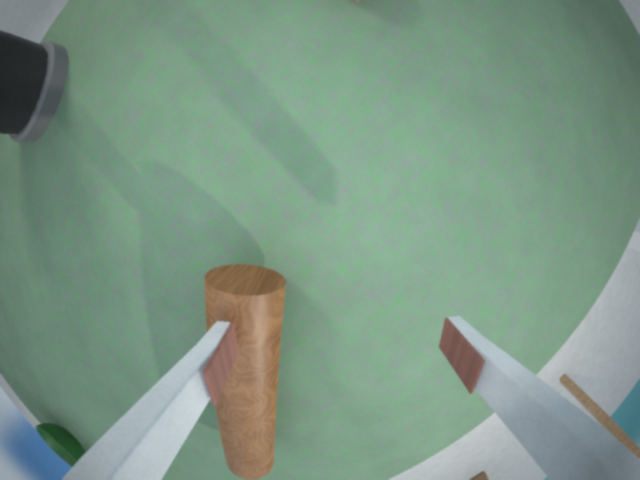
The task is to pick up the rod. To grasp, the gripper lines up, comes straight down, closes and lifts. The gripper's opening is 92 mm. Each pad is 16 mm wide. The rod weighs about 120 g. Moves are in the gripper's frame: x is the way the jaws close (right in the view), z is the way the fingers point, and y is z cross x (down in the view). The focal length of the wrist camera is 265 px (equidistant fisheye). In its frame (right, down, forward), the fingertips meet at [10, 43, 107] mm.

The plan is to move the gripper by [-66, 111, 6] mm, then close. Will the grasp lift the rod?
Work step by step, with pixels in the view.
Open fingertips: [181, 443] and [304, 460]
Their height above the table: 35 mm
Way in: clear.
The fingers overlap it by 4 mm from their tips.
They meet a corner or a slope.
That's too steep for friction to hold.
Answer: No

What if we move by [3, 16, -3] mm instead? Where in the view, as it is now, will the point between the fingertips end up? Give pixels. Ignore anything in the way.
[348, 372]

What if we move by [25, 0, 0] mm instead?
[398, 337]

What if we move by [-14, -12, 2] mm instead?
[309, 314]

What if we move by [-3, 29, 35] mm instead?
[331, 348]
